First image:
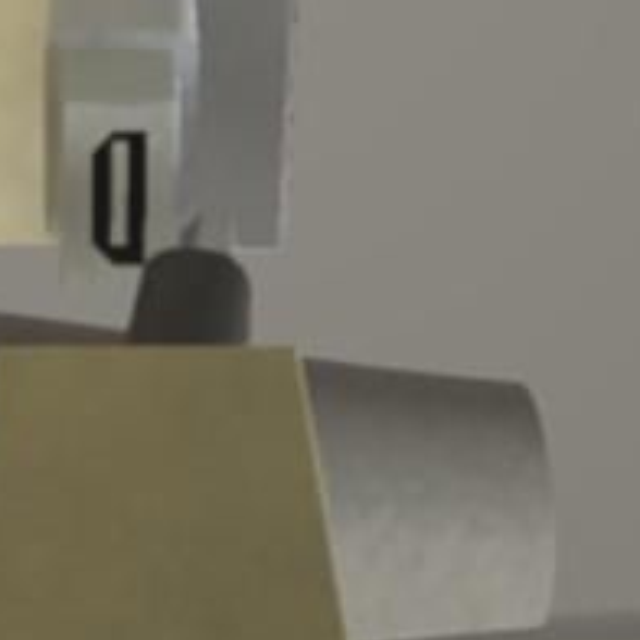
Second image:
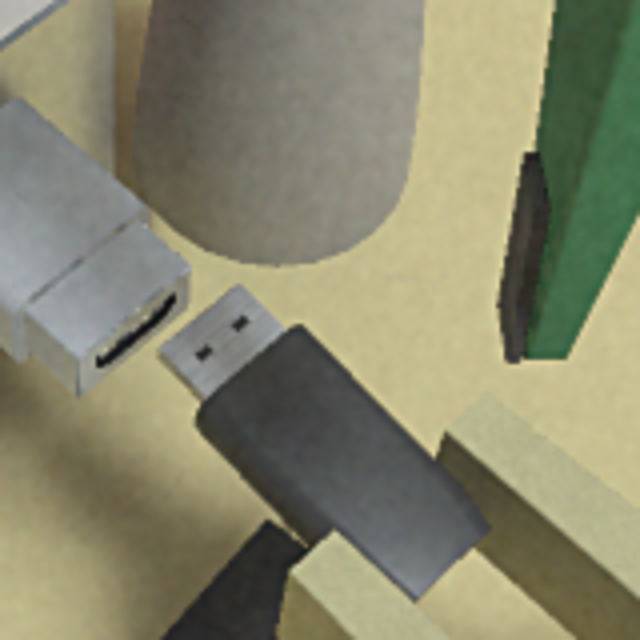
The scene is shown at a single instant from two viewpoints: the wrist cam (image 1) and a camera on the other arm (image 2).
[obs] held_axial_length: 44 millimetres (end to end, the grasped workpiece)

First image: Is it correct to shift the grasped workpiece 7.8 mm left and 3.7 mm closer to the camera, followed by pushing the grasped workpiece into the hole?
Not yet. Tilt the grasped workpiece's rear end 9 deg right, pivoting on its tip. Then make that move, and slide it straight in.
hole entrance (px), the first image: (119, 198)
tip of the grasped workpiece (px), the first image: (206, 278)
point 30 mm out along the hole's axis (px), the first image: (114, 419)
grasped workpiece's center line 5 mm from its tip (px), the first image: (200, 311)
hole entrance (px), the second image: (136, 333)
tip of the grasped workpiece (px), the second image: (196, 321)
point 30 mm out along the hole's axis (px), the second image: (303, 484)
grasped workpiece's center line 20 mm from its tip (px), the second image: (306, 435)
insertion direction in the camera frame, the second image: [-0.70, -0.63, 0.32]
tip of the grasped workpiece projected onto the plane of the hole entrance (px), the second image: (156, 285)
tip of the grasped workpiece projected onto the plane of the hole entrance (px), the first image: (203, 231)
